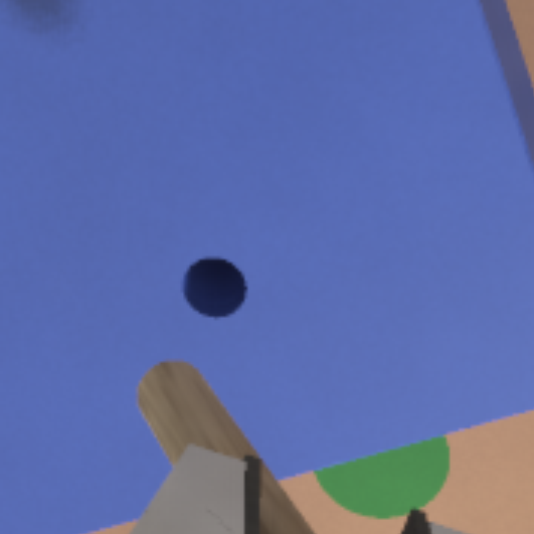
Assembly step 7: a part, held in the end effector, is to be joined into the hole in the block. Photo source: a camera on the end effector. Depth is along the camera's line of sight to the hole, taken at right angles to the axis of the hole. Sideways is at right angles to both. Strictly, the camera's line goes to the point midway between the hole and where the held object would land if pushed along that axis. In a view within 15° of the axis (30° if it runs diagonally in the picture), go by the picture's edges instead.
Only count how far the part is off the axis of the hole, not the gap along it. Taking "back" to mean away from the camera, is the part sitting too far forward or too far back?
too far forward
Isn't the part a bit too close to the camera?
Yes
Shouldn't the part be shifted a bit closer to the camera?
No
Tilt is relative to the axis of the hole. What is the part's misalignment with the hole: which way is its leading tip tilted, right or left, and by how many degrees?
Left, 20 degrees
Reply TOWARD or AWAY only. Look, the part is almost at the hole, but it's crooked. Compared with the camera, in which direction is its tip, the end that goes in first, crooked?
AWAY
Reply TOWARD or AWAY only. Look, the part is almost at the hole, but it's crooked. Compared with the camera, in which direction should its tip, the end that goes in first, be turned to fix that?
TOWARD
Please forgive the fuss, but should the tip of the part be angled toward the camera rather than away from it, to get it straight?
Yes
